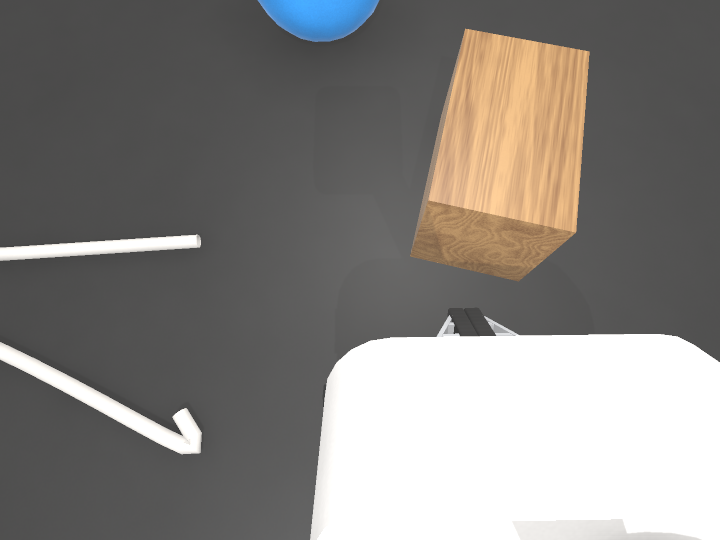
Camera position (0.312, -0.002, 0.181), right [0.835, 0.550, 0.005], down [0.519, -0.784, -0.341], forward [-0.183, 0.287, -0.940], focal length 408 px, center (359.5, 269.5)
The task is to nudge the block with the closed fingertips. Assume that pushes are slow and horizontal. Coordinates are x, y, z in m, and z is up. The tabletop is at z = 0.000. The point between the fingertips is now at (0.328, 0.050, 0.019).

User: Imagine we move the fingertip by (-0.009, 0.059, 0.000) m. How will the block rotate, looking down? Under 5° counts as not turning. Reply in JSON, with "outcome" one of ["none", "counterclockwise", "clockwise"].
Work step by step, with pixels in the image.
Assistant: The push goes from (461, 325) to (507, 205).
In the image, it goes mostly up.
The center of mass is at (493, 161). Projected to the push's height, it's at (488, 170).
The push's line passes right of the center of mass.
Pushing up, right of the center of mass, turns it counterclockwise.
Answer: {"outcome": "counterclockwise"}

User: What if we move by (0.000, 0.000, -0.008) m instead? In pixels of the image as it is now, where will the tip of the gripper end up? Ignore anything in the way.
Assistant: (457, 330)

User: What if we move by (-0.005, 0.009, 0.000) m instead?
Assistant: (460, 300)
